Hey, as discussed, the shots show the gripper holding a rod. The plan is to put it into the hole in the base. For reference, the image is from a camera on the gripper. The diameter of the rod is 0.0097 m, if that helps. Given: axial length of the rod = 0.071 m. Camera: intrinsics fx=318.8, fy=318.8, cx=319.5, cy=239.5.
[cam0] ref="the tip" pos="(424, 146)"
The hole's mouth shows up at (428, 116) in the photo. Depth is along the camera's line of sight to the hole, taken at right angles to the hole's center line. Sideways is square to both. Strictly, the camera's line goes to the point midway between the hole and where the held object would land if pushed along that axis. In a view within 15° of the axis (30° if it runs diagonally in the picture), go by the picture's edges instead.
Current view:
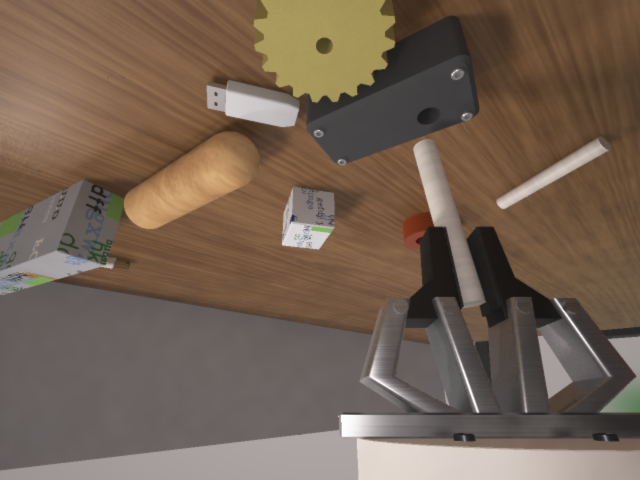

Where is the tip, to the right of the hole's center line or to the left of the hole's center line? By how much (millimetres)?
Left, 4.0 mm
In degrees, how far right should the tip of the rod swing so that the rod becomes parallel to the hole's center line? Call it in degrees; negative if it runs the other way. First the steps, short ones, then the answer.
Tip at (424, 146)
50 mm back along its center line: (454, 248)
If it were straight, that would be at (442, 249)
The difference has a component of 12.4 px right
At about 2.83 px/mm, that's 12.4 / 2.83 = 4.4 mm
Its tail end leans asin(4.4 / 50) = 5° that way, so its tip points left
=> +5
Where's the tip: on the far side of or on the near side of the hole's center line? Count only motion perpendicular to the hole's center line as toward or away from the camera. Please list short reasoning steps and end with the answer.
Tip at (424, 146), hole at (428, 116)
Gap along the axis ≈ 10.7 mm
Pushed straight in, it lands at (421, 128)
Its miss has a component of 9.9 px to the far side
Scale that way ≈ 1.56 px/mm
Offset = 9.9 / 1.56 = 6.3 mm
=> Far side
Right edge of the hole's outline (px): (440, 112)
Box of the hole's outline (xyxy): [417, 107, 440, 124]
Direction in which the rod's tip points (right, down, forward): [-0.09, -0.90, 0.43]
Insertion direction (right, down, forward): [0.00, -0.91, 0.42]
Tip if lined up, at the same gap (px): (432, 135)
